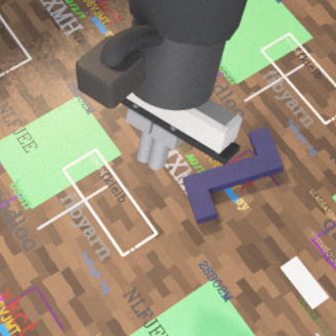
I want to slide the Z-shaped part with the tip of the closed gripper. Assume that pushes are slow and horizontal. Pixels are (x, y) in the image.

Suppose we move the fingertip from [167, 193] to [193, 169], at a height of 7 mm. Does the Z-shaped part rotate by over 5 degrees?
Yes.
